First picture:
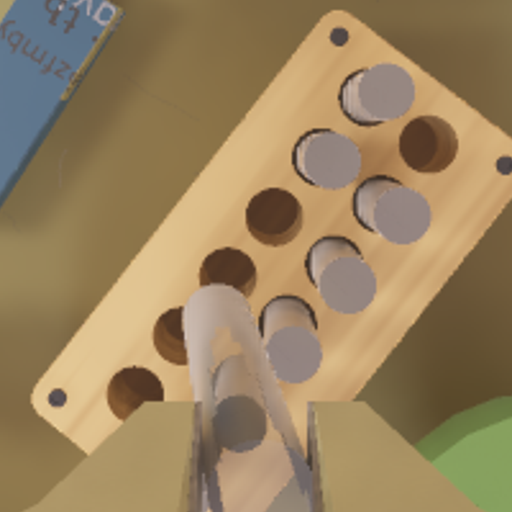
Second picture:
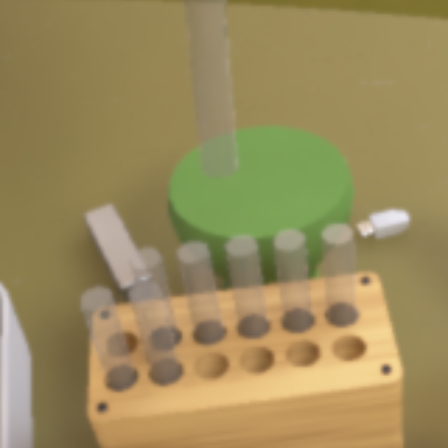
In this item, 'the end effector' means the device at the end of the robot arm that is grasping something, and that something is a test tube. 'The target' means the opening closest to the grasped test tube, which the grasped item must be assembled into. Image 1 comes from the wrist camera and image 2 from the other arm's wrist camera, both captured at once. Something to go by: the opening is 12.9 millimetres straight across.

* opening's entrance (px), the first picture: (227,276)
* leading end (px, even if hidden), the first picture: (216,317)
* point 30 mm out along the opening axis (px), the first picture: (225,293)
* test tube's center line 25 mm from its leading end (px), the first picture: (228,361)
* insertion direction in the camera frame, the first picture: [0.07, 0.02, 1.00]
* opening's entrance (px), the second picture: (257,360)
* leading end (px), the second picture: (220,169)
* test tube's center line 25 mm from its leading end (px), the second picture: (212,92)
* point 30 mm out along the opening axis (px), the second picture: (247,300)
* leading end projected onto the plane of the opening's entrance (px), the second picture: (251,365)
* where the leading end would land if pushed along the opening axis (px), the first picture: (227,262)

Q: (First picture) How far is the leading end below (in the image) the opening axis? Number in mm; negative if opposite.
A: -3.1

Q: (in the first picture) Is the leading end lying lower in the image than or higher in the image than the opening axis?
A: higher

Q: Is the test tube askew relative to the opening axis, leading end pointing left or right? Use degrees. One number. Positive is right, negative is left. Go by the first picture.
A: -5

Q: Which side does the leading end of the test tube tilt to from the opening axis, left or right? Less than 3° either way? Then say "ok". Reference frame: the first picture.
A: left

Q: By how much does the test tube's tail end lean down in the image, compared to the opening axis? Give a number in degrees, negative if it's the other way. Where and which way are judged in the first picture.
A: 6

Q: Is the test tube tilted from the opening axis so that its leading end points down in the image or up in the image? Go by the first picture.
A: up

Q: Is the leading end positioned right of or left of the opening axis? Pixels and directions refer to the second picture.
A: left

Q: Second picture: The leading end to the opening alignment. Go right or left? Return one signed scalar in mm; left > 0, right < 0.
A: -2.5
